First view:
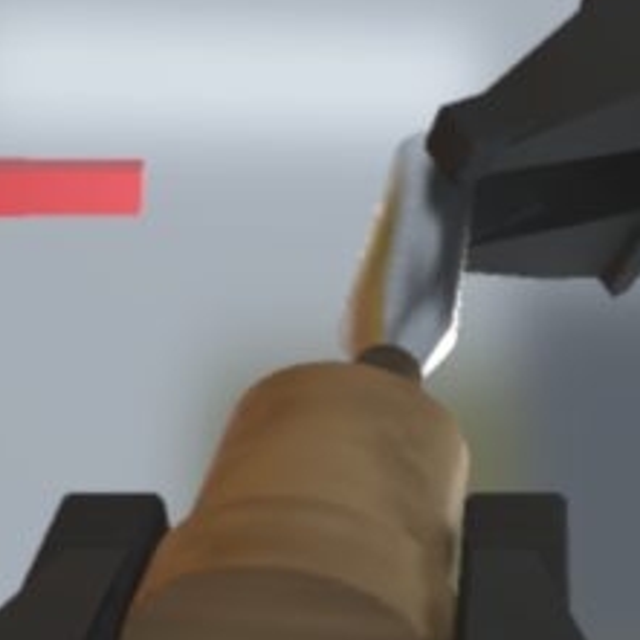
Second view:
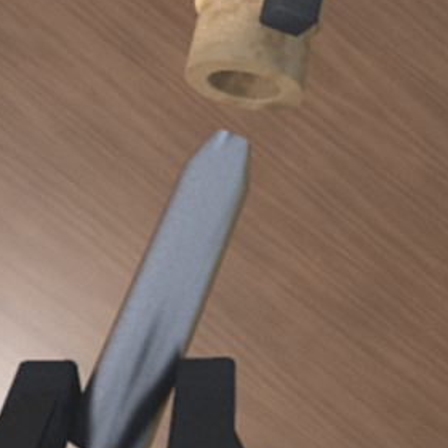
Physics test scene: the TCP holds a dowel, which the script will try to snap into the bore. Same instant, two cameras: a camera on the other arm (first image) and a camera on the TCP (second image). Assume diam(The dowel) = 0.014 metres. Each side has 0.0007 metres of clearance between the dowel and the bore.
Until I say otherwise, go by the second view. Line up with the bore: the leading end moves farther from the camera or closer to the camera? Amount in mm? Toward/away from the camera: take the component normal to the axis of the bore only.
farther, 1.8 mm
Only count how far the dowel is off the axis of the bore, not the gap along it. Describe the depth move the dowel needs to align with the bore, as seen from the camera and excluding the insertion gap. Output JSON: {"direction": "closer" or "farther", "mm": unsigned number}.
{"direction": "farther", "mm": 1.8}
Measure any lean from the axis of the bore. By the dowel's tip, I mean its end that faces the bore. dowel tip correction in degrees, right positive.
-11
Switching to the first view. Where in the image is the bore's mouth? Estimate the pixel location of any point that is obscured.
(347,453)
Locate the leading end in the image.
(386,375)
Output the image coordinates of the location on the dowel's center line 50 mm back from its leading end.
(429,187)
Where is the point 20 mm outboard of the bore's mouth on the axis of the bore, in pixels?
(385,321)
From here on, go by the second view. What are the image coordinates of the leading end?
(232,139)
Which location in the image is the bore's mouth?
(244,87)
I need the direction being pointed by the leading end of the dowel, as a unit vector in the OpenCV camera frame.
[0.35, -0.86, 0.38]
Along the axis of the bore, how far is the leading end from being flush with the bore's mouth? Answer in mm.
12.0 mm
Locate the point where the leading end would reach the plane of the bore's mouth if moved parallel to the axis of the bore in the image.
(243,83)
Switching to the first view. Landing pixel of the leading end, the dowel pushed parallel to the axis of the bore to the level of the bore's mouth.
(363,460)
